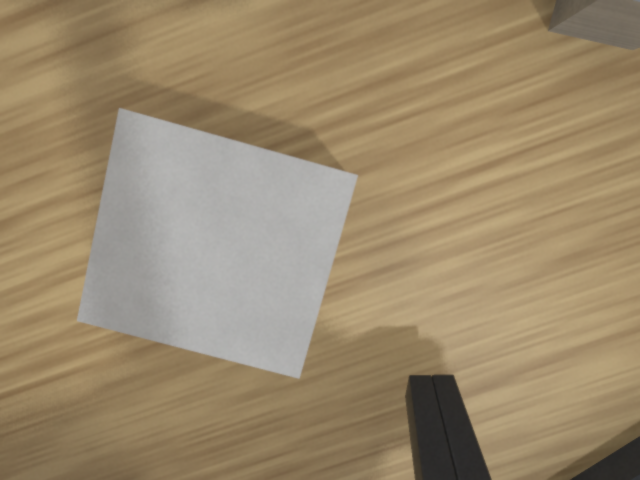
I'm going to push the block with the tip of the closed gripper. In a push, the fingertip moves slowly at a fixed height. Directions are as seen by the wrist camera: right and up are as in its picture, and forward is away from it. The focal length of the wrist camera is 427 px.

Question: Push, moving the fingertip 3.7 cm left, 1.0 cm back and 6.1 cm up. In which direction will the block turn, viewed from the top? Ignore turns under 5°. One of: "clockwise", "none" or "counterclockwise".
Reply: counterclockwise

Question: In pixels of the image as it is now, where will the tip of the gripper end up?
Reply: [281, 134]

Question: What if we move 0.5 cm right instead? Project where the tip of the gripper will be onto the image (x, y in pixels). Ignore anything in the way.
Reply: [449, 386]
